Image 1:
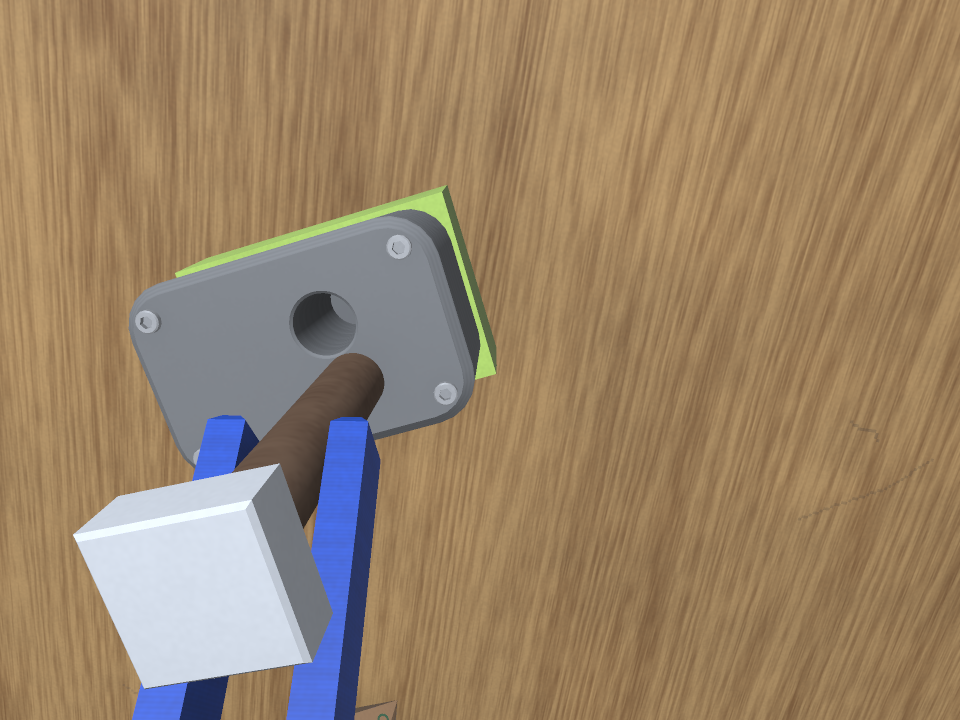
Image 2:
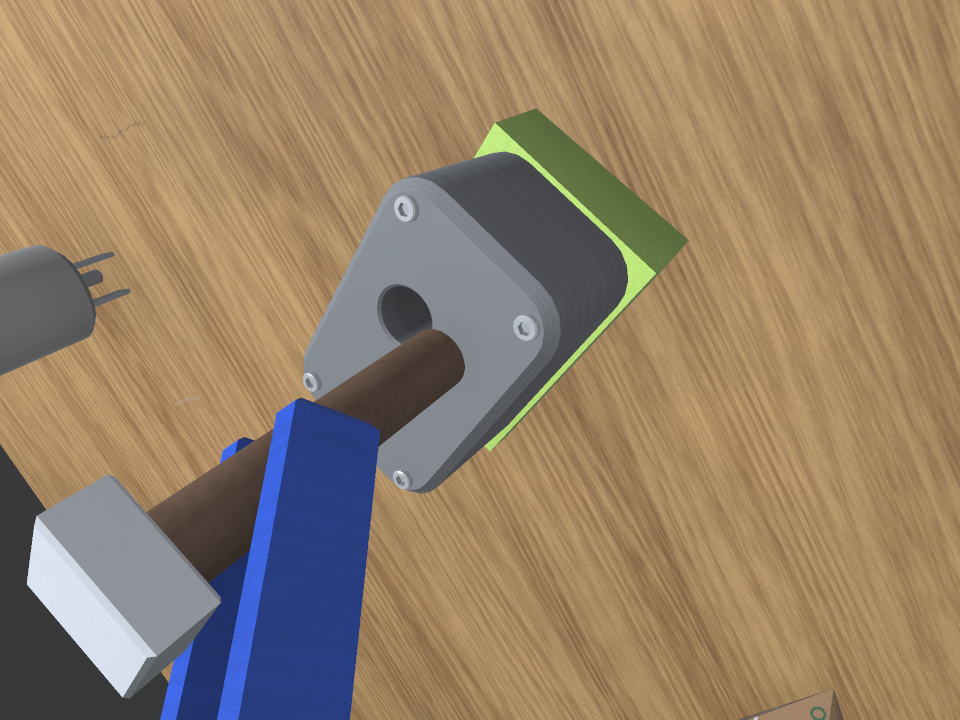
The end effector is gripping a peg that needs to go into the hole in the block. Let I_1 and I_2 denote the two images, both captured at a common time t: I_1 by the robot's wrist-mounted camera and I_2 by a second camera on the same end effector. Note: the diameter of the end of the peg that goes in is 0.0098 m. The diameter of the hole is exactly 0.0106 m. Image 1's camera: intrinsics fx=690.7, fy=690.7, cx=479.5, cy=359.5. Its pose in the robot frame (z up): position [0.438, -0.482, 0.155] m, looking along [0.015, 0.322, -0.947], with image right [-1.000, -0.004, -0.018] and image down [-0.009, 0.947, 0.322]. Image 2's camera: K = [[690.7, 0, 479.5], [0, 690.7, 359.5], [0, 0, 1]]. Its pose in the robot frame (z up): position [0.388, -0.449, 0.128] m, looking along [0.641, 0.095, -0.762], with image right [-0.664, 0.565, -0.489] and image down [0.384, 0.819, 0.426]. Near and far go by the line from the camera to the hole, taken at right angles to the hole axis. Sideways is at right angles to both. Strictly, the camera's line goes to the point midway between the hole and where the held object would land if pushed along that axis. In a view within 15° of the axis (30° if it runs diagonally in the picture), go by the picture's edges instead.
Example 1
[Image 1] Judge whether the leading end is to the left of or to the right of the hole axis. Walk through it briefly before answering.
Leading end at x=356, y=379, hole at x=323, y=325
Gap along the axis ≈ 3.3 mm
Pushed straight in, it lands at x=360, y=374
Its miss has a component of 34.1 px to the right
Scale that way ≈ 5.92 px/mm
Offset = 34.1 / 5.92 = 5.8 mm
Final answer: Right
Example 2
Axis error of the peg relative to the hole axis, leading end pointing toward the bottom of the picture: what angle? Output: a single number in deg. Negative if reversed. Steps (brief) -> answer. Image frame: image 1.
Leading end at x=356, y=379
50 mm back along its center line: x=231, y=549
If it were straight, that would be at x=244, y=529
The difference has a component of 21.0 px toward the bottom of the picture
At about 9.55 px/mm, that's 21.0 / 9.55 = 2.2 mm
Its tail end leans asin(2.2 / 50) = 3° that way, so its leading end points toward the top of the picture
Final answer: -3
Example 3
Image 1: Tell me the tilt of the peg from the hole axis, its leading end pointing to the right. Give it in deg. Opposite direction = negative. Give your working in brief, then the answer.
Leading end at x=356, y=379
50 mm back along its center line: x=231, y=549
If it were straight, that would be at x=244, y=529
The difference has a component of 14.7 px to the left
At about 10.41 px/mm, that's 14.7 / 10.41 = 1.4 mm
Its tail end leans asin(1.4 / 50) = 2° that way, so its leading end points to the right
Final answer: 2
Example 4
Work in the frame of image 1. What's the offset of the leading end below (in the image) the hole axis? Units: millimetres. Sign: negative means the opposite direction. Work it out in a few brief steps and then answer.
Leading end at x=356, y=379, hole at x=323, y=325
Gap along the axis ≈ 3.3 mm
Pushed straight in, it lands at x=360, y=374
Its miss has a component of 48.6 px toward the bottom of the picture
Scale that way ≈ 5.8 px/mm
Offset = 48.6 / 5.8 = 8.4 mm
Final answer: 8.4
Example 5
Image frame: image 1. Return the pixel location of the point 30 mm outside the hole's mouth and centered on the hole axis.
x=261, y=375
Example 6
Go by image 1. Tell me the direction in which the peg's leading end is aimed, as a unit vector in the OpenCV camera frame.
[0.07, -0.30, 0.95]
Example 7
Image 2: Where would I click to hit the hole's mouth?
x=404, y=318
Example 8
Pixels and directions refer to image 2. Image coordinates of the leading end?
x=441, y=355
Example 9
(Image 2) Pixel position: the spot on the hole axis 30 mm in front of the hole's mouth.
x=261, y=394
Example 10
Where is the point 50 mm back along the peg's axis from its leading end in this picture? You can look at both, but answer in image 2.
x=157, y=561
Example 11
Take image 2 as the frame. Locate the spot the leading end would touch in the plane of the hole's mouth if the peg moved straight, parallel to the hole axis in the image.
x=454, y=347
